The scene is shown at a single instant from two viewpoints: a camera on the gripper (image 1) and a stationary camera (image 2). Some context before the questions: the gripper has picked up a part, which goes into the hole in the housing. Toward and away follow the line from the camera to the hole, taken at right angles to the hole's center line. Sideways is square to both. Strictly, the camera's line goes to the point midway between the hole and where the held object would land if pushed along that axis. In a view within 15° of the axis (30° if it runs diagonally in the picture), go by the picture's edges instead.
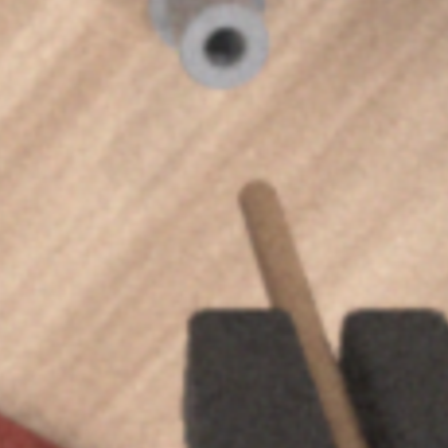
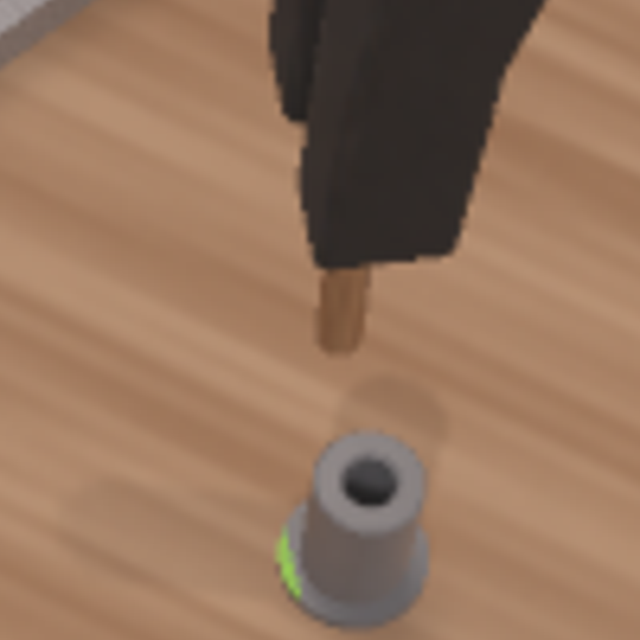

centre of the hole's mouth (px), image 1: (224,48)
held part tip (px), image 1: (257,197)
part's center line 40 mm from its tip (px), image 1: (326,408)
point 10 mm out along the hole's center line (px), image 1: (236,79)
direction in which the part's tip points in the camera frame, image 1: [0.00, -0.49, 0.87]
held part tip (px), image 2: (339,335)
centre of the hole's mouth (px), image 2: (370,480)
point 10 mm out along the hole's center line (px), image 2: (380,432)
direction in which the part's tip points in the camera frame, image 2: [-0.02, 0.38, 0.92]
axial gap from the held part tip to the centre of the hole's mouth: 30.0 mm
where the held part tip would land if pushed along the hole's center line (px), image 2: (311,486)
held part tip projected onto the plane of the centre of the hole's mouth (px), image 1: (220,92)
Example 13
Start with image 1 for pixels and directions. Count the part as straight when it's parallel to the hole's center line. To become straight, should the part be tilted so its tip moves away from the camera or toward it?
It should be tilted so its tip moves away from the camera.
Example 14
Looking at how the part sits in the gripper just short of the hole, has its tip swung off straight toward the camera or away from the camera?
Its tip has swung 2° toward the camera.
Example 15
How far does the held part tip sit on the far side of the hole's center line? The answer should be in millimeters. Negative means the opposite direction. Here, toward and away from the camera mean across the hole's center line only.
5.1
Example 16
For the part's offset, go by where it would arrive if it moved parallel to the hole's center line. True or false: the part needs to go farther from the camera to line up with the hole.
False
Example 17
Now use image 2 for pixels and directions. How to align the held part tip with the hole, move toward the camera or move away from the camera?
away
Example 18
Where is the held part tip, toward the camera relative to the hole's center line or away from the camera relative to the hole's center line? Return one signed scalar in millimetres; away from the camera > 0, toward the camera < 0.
-1.8
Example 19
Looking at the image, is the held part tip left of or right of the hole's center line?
left
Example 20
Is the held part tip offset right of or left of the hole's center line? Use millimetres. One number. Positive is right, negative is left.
-5.4
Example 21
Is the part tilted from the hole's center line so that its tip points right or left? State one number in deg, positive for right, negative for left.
2
